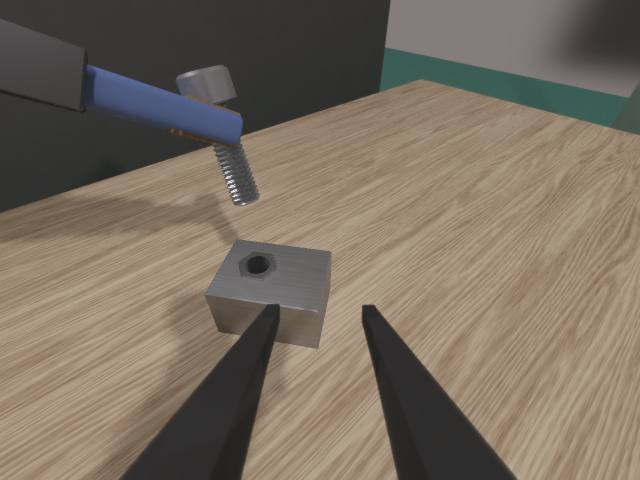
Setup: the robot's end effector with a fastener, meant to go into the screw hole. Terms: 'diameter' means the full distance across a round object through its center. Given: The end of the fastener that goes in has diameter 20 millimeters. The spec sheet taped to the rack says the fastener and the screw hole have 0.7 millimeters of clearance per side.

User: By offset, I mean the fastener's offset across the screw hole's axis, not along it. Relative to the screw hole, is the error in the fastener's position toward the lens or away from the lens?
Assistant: Toward the lens

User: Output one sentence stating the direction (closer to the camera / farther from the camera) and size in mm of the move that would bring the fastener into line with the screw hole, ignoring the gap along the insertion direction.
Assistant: Move it 3 mm farther from the camera.

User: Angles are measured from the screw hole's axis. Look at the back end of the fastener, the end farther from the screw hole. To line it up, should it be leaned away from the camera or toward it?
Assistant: Toward it

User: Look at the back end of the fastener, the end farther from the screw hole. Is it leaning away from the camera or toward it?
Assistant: Away
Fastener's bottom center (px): (247, 200)
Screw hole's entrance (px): (257, 264)
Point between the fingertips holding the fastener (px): (229, 130)
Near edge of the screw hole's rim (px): (259, 273)
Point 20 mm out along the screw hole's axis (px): (254, 247)
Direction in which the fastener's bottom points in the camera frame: [0.22, 0.86, 0.47]
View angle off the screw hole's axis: 44.6 degrees
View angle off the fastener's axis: 72.6 degrees
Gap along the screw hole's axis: 69 mm
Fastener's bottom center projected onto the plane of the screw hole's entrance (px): (259, 267)
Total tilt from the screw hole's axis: 18.4 degrees
